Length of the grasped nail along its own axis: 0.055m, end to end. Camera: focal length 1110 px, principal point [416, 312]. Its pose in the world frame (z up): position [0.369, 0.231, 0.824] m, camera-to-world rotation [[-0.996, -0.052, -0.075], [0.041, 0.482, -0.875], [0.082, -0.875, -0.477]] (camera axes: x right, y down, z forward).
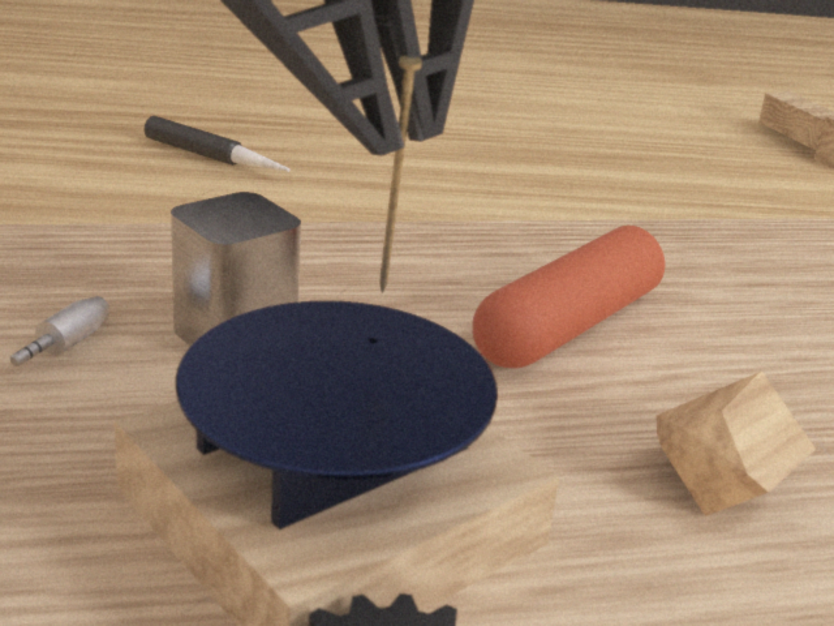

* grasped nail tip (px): [382, 293]
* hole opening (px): [372, 340]
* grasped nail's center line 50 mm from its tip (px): [407, 85]
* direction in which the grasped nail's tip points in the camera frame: [-0.12, 0.78, 0.62]
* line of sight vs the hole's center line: 60 degrees
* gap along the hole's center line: 12.8 mm
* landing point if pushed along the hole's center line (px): [378, 343]
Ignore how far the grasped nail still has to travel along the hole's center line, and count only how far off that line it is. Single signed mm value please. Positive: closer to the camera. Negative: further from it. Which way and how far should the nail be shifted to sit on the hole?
-1.2
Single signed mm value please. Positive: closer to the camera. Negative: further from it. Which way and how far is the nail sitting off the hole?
1.2
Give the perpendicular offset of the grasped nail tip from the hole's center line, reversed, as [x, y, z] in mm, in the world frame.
[1.3, -1.2, 0.0]
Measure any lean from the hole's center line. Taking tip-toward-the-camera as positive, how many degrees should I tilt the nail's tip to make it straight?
10 degrees
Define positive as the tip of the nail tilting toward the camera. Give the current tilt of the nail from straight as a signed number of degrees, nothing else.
-10
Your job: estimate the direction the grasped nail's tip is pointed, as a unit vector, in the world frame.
[0.03, -0.17, -0.98]
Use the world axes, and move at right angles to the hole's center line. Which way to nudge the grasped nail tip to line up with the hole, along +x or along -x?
+x
